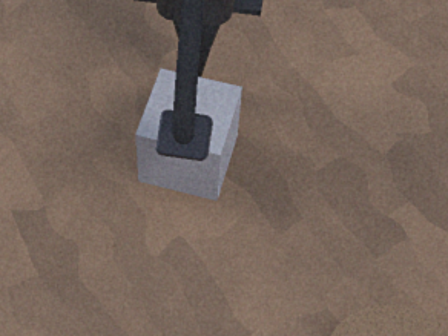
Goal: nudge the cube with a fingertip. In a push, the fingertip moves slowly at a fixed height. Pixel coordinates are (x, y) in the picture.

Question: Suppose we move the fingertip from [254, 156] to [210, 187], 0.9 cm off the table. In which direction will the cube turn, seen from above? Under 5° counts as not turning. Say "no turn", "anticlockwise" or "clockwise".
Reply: clockwise
